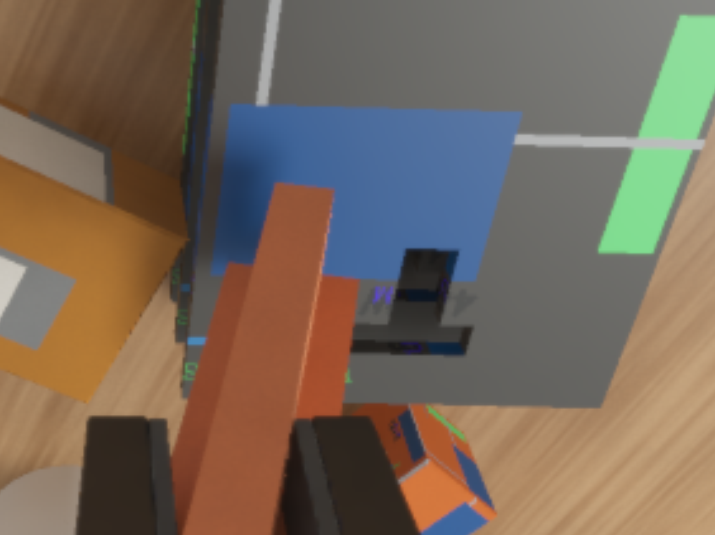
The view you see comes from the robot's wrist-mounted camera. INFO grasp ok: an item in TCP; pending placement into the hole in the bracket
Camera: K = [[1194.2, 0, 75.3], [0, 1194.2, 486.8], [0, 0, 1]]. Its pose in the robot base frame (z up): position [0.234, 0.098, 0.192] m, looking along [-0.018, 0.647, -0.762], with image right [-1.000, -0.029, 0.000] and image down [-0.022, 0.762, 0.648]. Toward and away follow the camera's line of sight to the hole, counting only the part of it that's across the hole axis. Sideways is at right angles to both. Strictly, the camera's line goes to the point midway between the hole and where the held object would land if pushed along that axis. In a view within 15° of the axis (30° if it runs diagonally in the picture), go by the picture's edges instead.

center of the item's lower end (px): [296, 246]
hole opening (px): [419, 303]
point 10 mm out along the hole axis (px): [433, 339]
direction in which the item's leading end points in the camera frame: [0.24, -0.65, 0.72]
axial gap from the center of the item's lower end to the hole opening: 9.0 mm
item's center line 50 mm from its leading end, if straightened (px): [361, 474]
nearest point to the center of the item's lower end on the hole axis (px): [432, 335]
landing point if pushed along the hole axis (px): [287, 215]
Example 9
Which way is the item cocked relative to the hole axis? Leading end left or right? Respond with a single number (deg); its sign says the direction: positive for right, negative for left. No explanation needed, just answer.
14
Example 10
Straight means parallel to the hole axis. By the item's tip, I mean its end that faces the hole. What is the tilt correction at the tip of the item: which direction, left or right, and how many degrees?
Left, 14°
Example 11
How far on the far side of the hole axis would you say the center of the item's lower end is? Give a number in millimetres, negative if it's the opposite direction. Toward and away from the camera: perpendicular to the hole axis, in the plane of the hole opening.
-22.7
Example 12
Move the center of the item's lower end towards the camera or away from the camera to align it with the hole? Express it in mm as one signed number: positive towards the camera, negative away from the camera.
-22.7
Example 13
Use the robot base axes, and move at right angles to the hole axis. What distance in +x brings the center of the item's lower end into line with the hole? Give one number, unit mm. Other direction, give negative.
-22.3
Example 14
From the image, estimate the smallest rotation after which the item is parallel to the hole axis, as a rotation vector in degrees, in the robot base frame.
[2, -14, 0]
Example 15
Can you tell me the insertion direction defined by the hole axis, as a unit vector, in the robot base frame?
[0.00, 0.00, -1.00]
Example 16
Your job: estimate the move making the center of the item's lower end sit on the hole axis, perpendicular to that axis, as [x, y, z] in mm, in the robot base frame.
[-22.3, 14.2, 0.0]
